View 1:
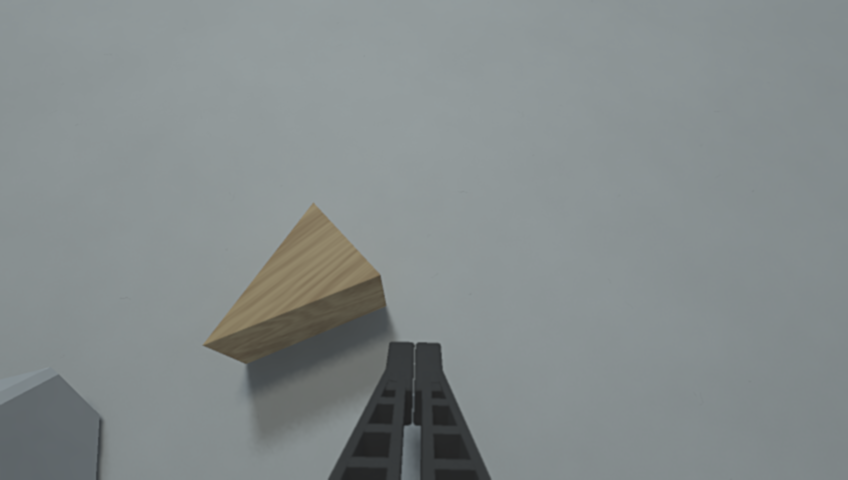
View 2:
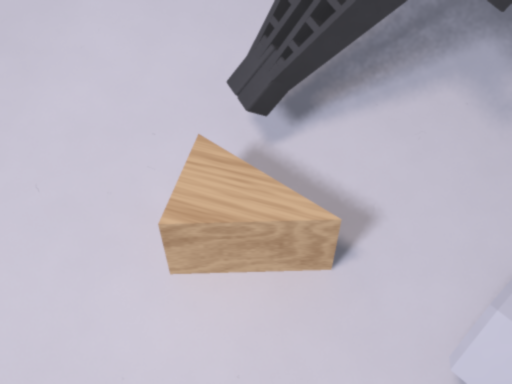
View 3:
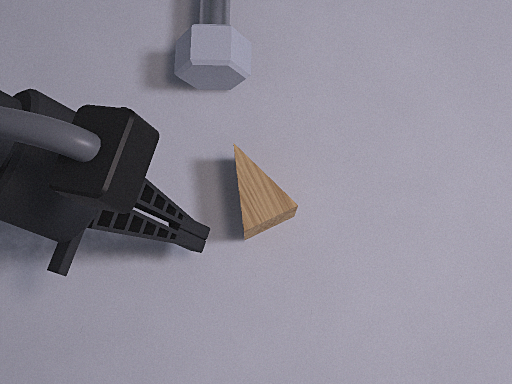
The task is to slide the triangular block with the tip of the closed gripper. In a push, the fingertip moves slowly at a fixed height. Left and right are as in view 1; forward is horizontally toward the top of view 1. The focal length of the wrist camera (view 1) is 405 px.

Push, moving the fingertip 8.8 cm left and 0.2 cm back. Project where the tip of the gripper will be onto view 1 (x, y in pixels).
(170, 361)

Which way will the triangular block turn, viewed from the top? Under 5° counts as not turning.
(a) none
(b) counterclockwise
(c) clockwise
a

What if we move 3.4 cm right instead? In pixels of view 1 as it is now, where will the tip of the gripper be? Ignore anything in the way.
(506, 358)
